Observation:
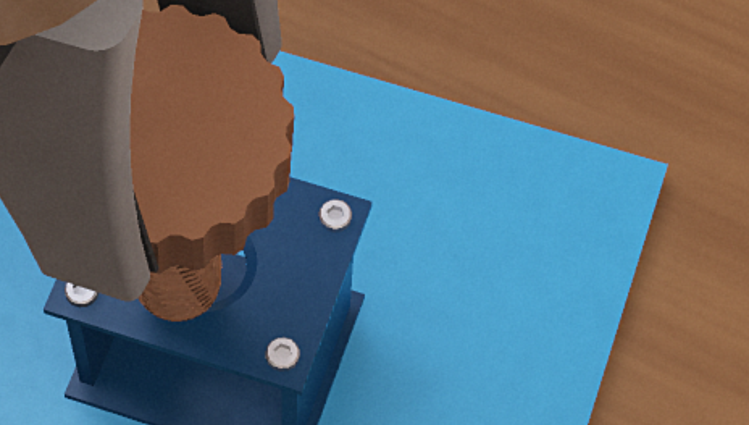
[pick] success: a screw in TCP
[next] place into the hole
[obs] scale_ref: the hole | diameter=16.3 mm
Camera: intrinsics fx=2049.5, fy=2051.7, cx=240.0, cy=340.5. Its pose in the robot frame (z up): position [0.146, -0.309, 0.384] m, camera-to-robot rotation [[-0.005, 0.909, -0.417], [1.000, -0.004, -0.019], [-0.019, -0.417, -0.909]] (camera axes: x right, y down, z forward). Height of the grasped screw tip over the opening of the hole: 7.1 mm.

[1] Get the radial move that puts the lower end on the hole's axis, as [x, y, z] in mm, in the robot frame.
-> [-7.5, 4.1, 0.0]

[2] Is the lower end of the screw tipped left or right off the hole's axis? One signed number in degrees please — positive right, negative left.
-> -0.6

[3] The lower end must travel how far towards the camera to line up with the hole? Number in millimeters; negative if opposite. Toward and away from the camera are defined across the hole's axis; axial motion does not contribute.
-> -7.0

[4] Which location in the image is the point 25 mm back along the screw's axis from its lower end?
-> (173, 230)

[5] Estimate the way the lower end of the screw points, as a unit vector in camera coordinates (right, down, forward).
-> [0.00, 0.31, 0.95]

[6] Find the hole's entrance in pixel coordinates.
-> (202, 262)

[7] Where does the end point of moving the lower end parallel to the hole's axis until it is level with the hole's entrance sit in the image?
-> (179, 298)

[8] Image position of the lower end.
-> (177, 281)

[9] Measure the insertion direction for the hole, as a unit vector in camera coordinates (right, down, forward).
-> [0.02, 0.42, 0.91]

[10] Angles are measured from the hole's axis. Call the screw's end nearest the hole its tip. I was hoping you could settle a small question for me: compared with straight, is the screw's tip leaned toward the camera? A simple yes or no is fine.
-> No

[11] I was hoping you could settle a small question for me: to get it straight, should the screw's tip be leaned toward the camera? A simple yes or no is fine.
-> Yes

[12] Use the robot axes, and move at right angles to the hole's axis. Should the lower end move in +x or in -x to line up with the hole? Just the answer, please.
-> -x

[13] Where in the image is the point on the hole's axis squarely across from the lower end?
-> (200, 244)

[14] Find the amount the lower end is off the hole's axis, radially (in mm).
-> 8.5
